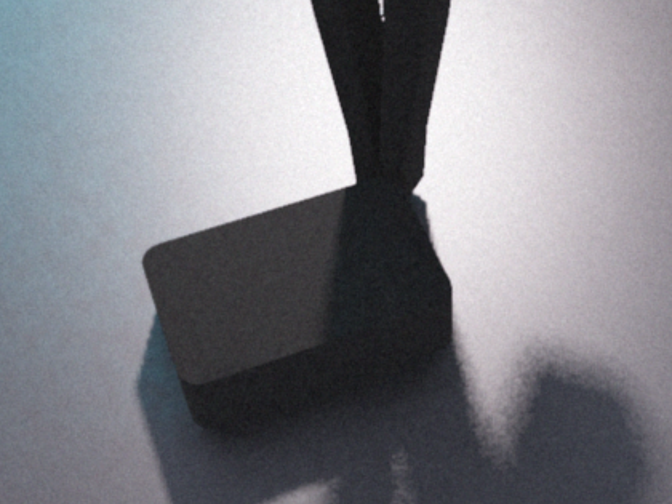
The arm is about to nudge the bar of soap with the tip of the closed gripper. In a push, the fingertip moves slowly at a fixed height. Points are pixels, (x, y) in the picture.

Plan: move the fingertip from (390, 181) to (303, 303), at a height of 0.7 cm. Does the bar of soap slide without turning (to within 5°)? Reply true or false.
false
